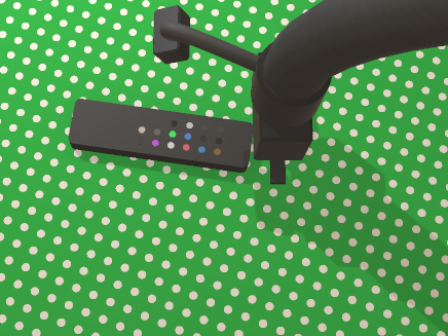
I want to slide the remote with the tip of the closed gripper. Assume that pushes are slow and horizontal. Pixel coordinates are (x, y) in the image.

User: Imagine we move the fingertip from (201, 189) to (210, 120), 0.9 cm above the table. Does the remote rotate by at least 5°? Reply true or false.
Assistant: true
